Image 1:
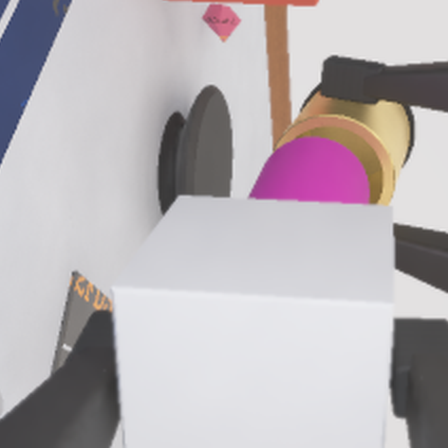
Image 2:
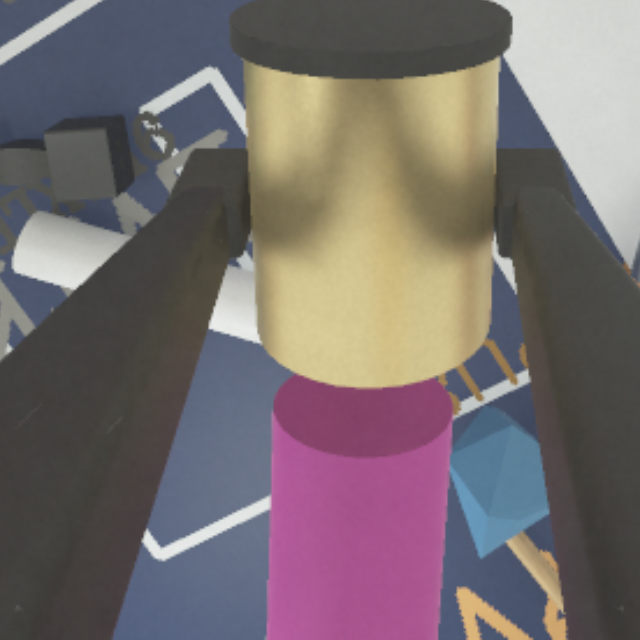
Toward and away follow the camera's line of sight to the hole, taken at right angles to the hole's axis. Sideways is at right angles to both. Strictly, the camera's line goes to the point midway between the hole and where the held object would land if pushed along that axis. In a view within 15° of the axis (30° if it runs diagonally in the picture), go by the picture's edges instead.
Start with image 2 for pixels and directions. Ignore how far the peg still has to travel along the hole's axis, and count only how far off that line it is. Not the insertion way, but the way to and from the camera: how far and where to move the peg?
2 mm closer to the camera
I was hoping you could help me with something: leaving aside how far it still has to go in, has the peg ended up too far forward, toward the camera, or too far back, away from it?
back
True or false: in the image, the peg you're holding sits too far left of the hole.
True
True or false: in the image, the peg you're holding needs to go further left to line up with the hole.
False
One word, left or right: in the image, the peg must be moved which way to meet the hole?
right
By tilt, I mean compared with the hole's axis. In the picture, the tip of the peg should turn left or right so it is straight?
left
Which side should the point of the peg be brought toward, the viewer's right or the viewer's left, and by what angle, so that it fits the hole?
The viewer's left, 3°
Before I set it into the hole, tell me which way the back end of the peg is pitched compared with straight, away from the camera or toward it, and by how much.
Toward the camera by 6°
